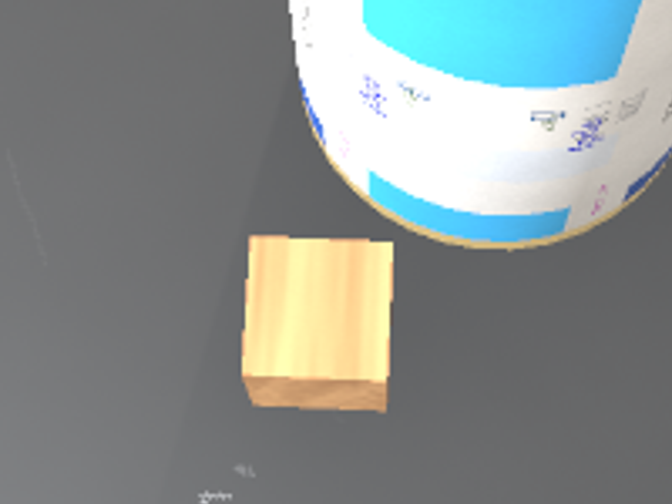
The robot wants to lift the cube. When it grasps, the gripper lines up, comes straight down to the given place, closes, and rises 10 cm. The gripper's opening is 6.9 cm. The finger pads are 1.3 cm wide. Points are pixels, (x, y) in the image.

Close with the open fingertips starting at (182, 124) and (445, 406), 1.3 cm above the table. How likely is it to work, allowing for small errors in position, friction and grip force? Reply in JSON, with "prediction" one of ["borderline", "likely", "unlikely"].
{"prediction": "borderline"}
